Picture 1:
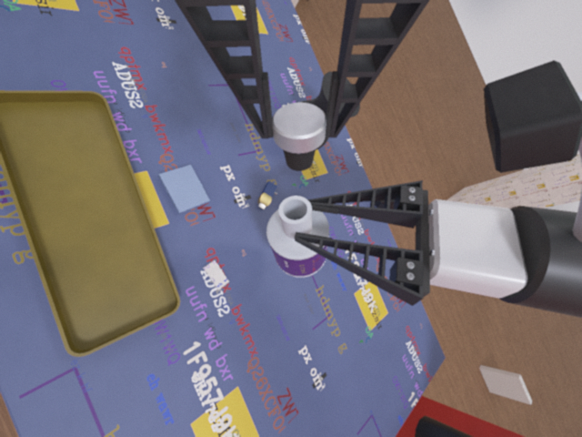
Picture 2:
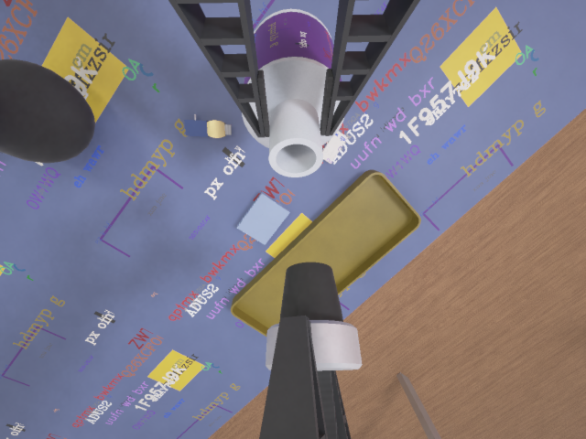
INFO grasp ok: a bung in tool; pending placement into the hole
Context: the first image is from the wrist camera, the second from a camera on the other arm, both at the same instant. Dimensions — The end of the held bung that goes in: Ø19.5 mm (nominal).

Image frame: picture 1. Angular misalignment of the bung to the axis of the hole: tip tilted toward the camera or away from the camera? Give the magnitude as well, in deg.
0°

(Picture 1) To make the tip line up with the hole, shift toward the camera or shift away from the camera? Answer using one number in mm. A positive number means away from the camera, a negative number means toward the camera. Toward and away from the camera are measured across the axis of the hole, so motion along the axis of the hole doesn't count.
4.6

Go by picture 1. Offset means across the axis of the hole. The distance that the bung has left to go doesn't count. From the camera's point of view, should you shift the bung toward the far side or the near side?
The far side

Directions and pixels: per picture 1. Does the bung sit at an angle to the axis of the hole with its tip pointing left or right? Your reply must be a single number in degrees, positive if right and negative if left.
-3
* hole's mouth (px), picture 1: [295, 209]
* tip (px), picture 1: [299, 160]
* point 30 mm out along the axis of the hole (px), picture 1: [292, 187]
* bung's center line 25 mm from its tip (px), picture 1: [299, 125]
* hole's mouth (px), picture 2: [296, 159]
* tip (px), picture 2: [309, 271]
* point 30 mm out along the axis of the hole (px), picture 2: [298, 209]
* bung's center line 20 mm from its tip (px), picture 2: [311, 333]
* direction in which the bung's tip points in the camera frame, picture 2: [-0.01, -0.84, 0.55]
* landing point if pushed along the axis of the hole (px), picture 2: [301, 148]
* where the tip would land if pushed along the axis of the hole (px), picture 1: [303, 213]

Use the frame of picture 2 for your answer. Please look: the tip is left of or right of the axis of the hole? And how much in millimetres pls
right, 2.8 mm

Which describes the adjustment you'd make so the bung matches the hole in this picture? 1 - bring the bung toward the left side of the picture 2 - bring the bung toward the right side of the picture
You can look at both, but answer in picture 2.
1
